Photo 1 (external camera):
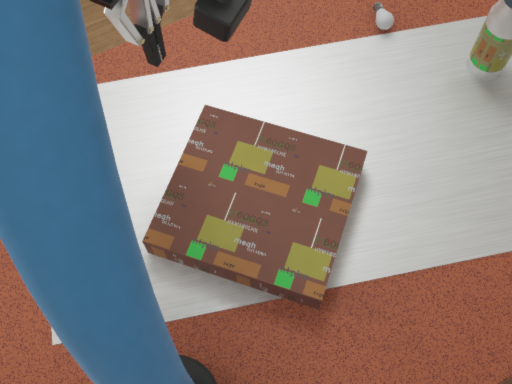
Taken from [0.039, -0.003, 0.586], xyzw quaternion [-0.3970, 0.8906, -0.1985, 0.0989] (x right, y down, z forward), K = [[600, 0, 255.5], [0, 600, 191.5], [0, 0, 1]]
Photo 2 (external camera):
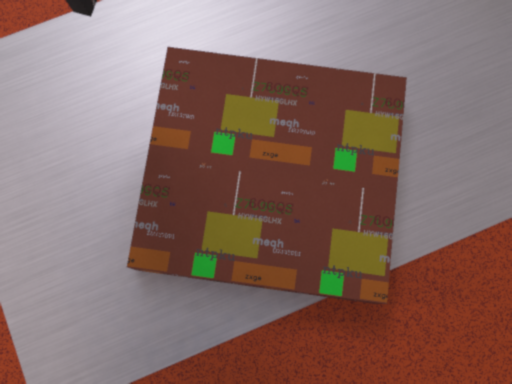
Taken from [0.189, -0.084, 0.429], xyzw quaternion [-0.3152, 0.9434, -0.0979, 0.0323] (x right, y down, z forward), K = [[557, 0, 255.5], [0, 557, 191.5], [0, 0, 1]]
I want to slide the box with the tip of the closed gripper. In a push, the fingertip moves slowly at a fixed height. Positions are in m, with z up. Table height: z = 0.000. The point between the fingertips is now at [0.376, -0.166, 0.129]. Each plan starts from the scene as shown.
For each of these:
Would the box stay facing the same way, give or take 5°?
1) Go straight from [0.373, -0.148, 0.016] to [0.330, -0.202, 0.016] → No.
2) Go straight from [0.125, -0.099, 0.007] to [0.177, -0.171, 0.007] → No.
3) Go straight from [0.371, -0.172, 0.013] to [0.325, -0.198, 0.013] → No.
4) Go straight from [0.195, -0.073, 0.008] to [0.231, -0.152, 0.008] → Yes.
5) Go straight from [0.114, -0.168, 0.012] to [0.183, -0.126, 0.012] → No.
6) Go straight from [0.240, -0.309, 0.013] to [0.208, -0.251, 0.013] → No.
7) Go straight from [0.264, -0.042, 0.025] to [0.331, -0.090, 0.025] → No.
